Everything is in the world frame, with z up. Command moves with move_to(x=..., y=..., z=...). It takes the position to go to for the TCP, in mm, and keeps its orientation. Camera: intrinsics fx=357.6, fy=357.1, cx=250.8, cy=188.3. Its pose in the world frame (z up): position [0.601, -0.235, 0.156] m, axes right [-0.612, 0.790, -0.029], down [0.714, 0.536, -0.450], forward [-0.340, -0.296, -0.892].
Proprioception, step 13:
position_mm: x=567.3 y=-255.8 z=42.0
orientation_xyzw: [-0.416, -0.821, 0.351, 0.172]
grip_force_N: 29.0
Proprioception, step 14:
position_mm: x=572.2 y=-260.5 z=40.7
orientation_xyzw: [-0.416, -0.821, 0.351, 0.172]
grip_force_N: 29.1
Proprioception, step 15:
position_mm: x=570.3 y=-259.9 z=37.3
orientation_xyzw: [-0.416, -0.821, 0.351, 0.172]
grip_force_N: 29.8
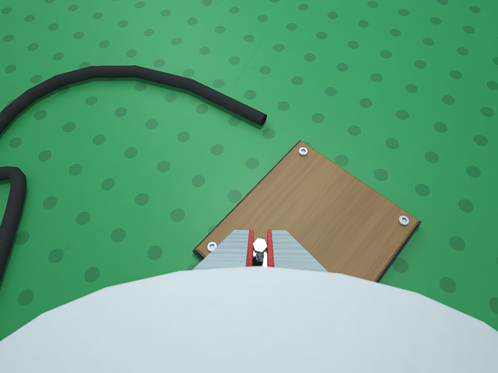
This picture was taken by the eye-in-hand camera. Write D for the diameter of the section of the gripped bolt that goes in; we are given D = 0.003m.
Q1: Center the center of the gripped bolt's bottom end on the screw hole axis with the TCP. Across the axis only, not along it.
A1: move_to(x=571.5, y=-260.4, z=37.3)
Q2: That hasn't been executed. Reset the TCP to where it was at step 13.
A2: move_to(x=567.3, y=-255.8, z=42.0)
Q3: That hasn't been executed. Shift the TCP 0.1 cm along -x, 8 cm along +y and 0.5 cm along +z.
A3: move_to(x=569.3, y=-179.9, z=42.3)
